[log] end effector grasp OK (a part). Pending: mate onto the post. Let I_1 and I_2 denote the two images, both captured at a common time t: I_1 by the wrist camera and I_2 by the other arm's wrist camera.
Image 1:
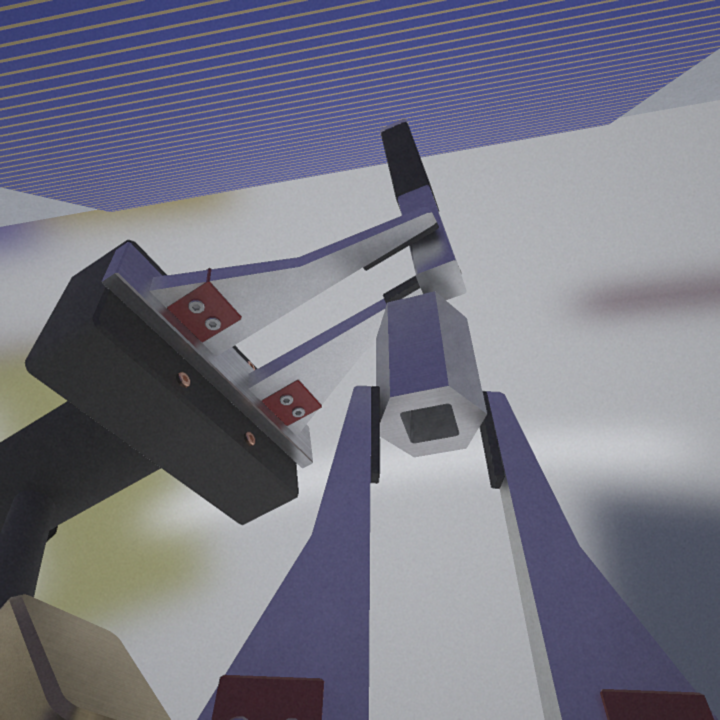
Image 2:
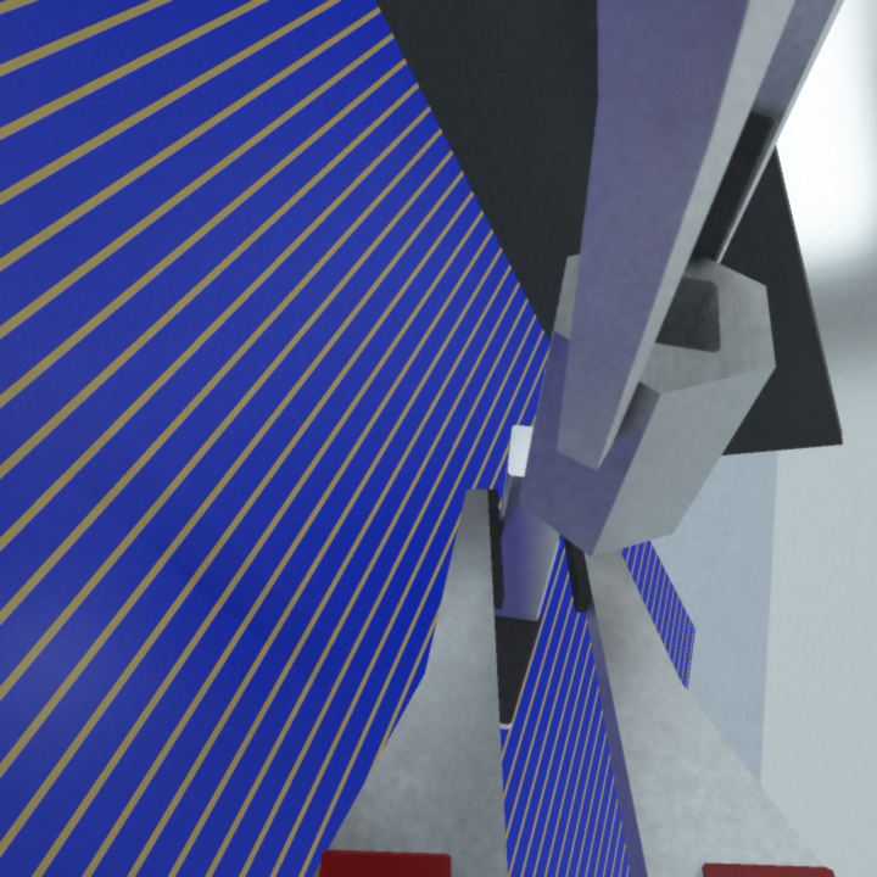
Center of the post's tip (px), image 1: (441, 283)
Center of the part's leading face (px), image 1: (420, 327)
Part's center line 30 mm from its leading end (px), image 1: (427, 399)
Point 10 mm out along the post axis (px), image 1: (447, 302)
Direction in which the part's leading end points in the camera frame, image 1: [0.02, -0.68, 0.73]
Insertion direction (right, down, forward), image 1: [-0.04, -0.65, 0.76]
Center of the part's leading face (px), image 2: (598, 483)
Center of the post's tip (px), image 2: (543, 452)
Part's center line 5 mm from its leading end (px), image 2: (604, 466)
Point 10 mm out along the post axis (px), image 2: (551, 416)
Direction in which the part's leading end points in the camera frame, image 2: [-0.01, 0.61, 0.79]
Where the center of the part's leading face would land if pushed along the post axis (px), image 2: (591, 502)
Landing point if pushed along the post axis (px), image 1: (418, 317)
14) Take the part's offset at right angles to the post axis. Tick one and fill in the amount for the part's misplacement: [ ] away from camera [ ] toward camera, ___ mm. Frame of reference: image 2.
Toward camera, 8.7 mm
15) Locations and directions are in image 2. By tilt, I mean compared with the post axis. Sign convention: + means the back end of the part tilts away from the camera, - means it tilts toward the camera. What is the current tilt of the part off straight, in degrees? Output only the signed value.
-4
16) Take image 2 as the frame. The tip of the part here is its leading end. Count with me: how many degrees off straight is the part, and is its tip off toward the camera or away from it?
4 degrees, away from the camera.
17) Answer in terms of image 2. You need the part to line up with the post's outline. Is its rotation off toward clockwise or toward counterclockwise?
It's off toward clockwise.
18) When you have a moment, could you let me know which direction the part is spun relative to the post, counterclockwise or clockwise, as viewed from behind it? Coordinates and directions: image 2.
Clockwise
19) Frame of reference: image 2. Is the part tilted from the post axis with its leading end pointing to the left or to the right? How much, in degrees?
Left, 1°
